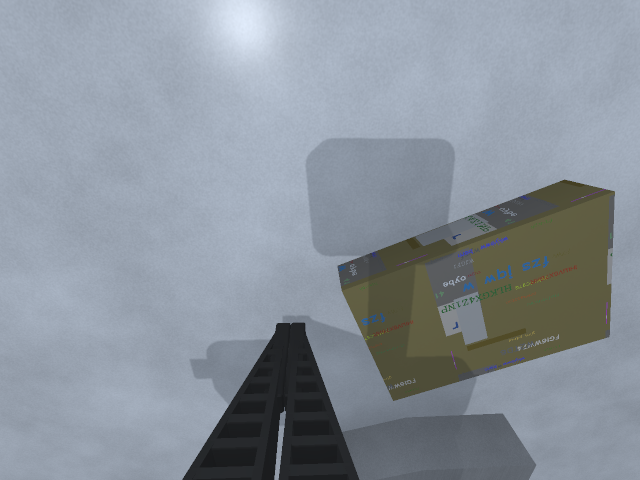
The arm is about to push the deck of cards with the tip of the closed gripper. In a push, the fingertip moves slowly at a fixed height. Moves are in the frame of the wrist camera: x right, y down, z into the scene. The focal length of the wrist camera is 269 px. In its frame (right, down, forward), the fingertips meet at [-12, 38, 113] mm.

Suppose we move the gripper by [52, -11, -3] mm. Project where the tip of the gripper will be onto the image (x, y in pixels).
[416, 305]

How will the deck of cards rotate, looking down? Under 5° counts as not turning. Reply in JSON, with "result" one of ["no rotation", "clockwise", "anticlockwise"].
{"result": "no rotation"}
